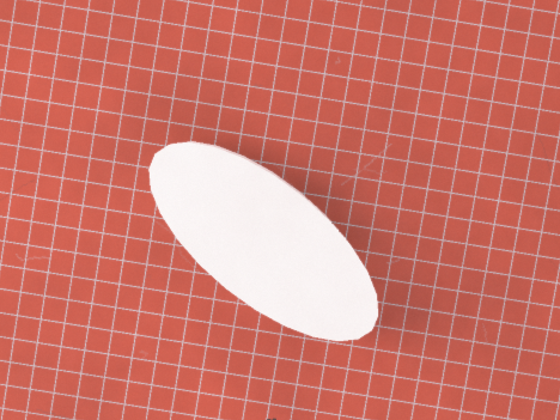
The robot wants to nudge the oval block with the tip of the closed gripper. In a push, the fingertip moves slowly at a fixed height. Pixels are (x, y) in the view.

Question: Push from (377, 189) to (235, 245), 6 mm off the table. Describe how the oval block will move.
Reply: It slides along with almost no turn.
